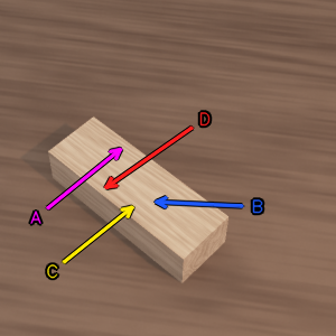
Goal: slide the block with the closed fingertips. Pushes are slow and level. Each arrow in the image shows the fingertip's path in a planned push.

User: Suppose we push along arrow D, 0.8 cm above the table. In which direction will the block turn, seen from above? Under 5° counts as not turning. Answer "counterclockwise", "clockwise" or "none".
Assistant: counterclockwise
